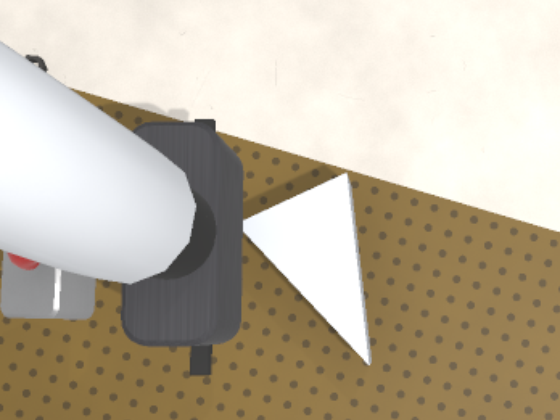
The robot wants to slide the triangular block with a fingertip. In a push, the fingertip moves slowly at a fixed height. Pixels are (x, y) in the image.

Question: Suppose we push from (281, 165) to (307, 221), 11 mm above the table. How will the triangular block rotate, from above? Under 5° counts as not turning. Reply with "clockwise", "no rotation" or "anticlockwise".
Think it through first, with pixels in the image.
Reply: In the image, it goes mostly down.
The center of mass is at (320, 256).
The push's line passes through the center of mass.
Pushing down, through the center of mass, slides it with almost no turn.
Answer: no rotation
